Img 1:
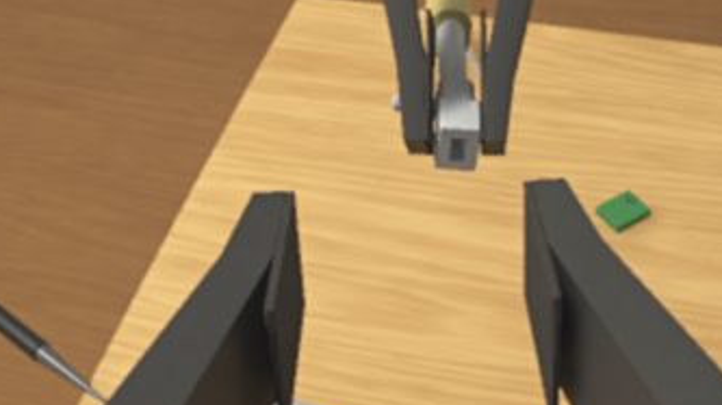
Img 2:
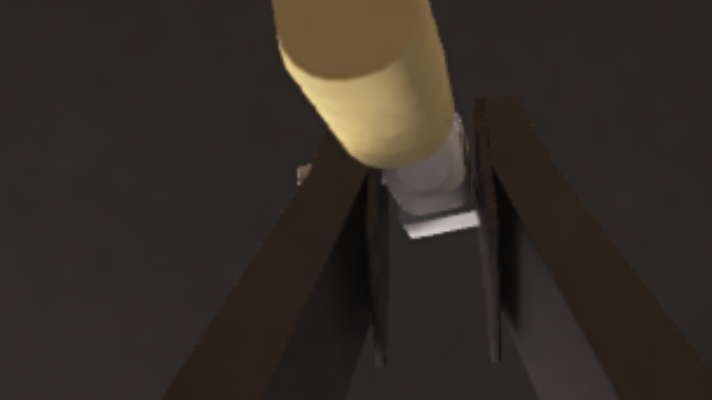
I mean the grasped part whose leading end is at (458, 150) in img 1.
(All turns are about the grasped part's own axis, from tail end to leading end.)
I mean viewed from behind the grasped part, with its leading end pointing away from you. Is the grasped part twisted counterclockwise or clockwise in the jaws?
Counterclockwise
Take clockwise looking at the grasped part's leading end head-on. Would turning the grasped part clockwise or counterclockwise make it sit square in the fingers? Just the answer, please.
Counterclockwise
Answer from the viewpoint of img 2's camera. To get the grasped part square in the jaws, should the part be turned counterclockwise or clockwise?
Clockwise
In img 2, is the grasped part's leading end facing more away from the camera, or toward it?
Away
